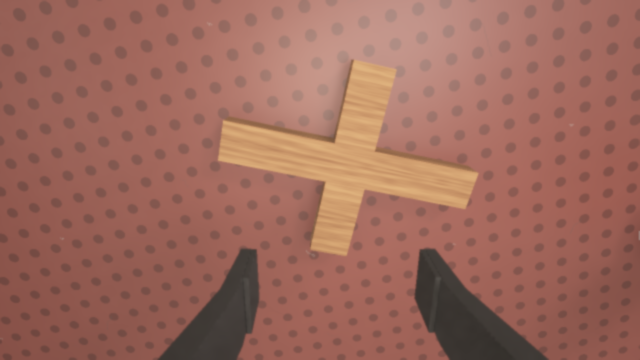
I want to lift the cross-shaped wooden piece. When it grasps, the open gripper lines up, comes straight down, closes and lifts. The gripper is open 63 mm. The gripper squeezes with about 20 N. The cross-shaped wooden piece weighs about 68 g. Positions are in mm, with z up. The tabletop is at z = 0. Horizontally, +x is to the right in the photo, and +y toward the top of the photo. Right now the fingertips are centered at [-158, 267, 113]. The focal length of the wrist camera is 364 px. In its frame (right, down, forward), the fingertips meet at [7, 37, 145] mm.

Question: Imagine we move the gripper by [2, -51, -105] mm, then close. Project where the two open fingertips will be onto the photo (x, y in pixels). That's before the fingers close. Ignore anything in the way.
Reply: [285, 252] and [373, 252]

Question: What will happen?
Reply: It's held firmly, and lifts cleanly.

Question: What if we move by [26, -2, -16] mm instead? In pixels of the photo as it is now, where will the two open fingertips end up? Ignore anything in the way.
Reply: [323, 258] and [465, 258]

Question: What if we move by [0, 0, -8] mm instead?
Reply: [261, 263] and [411, 263]

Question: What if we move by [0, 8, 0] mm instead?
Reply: [257, 255] and [418, 255]
